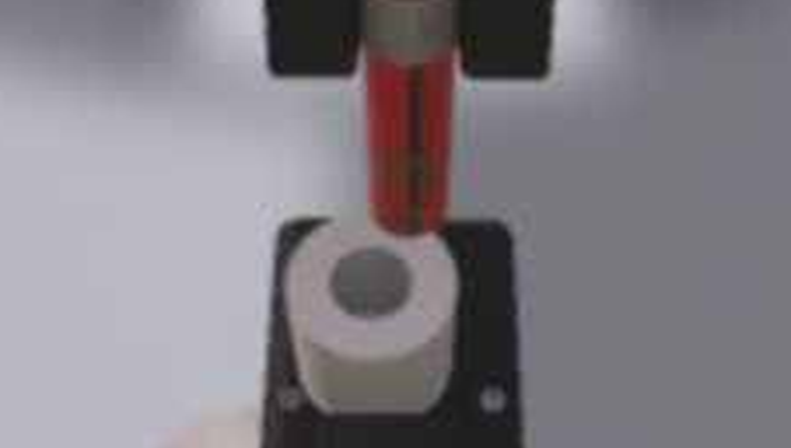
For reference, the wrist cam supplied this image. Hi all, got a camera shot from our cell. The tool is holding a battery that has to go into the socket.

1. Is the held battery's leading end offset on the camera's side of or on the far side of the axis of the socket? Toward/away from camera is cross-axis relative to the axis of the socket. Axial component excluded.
Far side
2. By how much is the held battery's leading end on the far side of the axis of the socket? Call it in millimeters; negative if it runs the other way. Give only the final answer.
+8.9
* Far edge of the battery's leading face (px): (407, 174)
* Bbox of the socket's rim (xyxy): [328, 247, 412, 319]
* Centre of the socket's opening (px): (370, 282)
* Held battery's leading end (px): (408, 206)
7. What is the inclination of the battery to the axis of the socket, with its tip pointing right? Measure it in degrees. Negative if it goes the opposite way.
0
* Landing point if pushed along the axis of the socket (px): (408, 224)
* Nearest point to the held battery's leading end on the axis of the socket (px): (370, 264)
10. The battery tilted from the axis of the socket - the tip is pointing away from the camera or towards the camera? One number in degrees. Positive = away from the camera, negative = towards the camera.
0
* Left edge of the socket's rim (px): (328, 283)
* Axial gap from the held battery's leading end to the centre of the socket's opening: 4.6 mm
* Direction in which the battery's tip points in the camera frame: [0.01, 0.60, 0.80]
